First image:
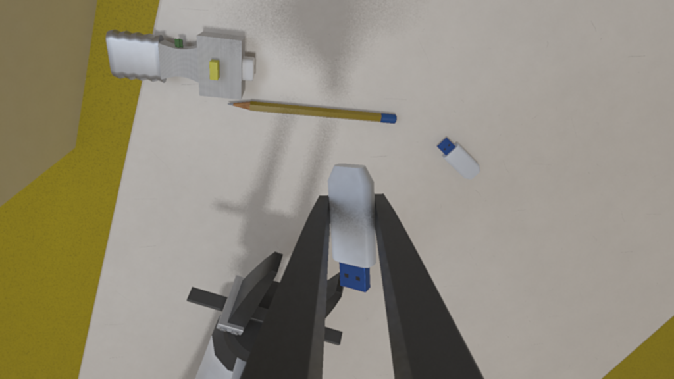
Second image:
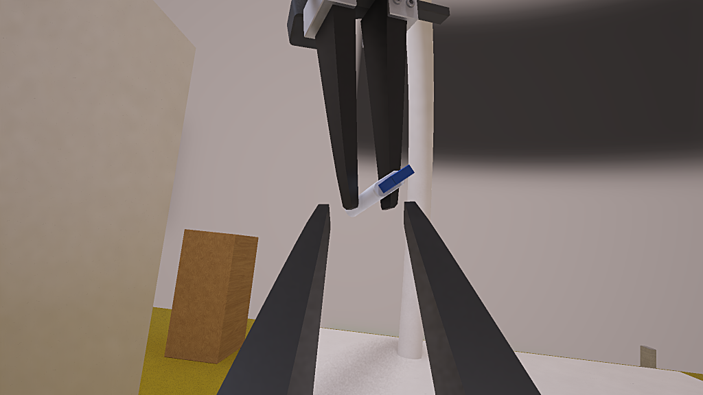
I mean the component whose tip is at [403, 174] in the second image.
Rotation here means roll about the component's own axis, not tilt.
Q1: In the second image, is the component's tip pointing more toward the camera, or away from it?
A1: toward

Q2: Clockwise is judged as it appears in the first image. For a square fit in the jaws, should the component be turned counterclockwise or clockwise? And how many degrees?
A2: counterclockwise, 30°

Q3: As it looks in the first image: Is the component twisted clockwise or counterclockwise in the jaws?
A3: clockwise
